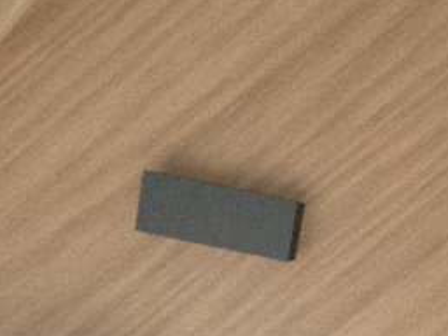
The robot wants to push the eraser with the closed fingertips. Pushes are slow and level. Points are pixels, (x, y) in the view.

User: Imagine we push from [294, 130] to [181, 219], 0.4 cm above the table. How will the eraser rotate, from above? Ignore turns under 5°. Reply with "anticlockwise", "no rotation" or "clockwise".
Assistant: anticlockwise
